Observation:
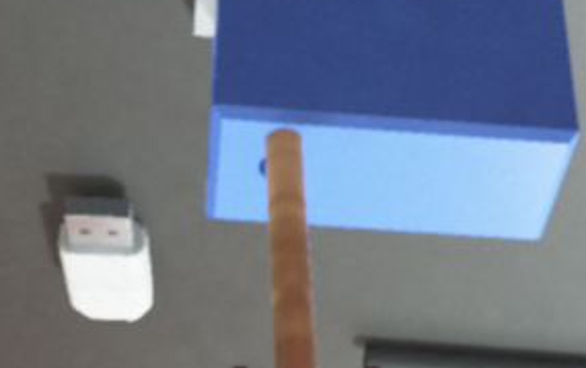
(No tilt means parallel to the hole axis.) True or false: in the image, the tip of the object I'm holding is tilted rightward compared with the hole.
False

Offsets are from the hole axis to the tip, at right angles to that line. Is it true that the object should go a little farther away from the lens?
Yes
